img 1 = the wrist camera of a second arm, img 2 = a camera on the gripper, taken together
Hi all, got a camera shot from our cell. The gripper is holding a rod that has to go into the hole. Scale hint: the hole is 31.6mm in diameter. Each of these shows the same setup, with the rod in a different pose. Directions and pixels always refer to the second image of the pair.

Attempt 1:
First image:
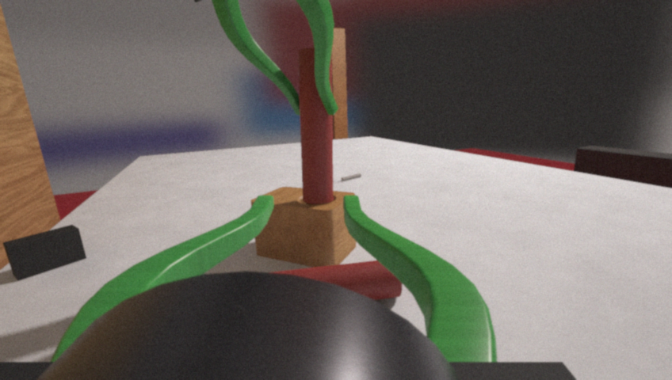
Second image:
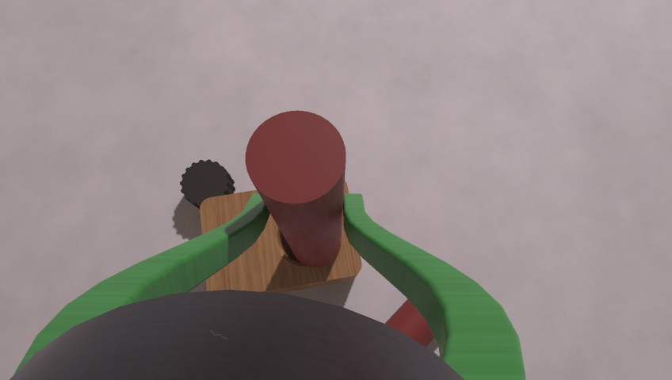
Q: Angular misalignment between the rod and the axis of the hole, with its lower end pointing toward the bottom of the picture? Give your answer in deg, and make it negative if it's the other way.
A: 3
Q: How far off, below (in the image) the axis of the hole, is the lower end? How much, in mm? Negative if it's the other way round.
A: 4.9

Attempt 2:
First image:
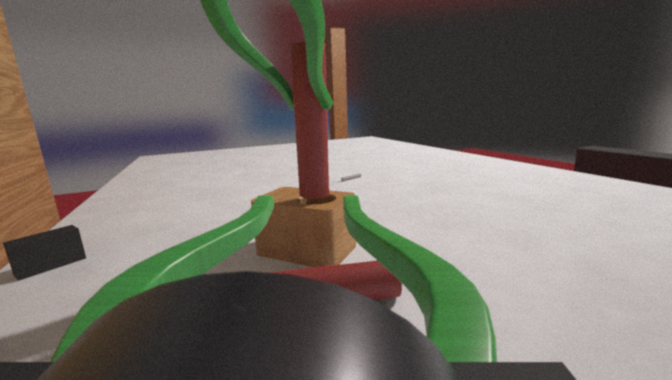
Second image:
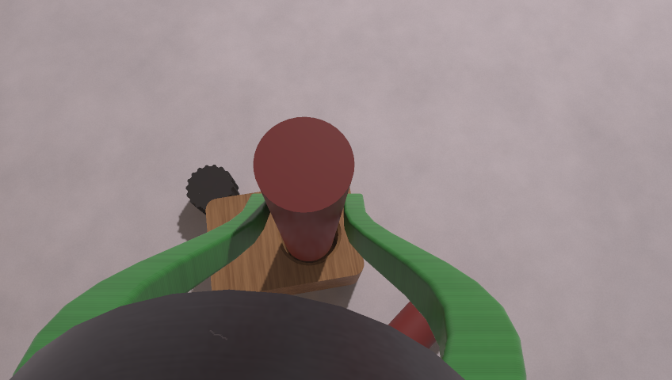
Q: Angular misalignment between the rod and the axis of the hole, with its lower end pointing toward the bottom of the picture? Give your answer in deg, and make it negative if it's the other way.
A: -3
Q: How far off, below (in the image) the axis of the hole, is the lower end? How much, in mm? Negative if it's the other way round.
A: 2.7

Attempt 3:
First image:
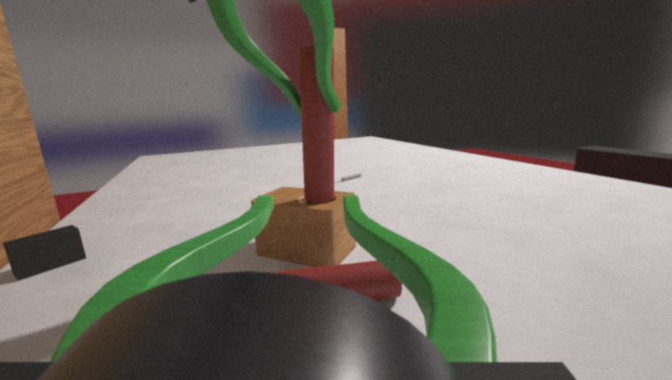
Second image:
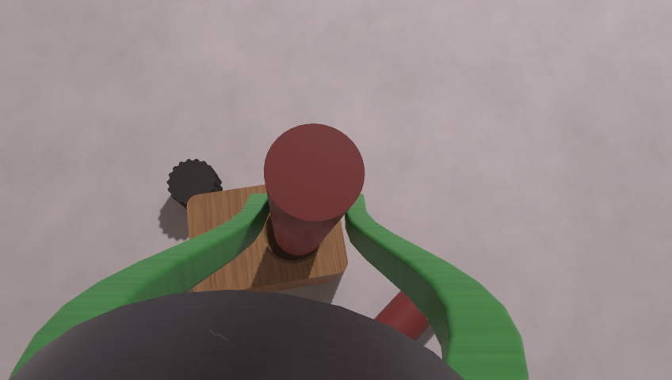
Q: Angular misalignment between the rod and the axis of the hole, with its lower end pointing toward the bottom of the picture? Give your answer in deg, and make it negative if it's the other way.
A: -4
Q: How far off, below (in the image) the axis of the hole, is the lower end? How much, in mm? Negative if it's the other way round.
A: 0.2
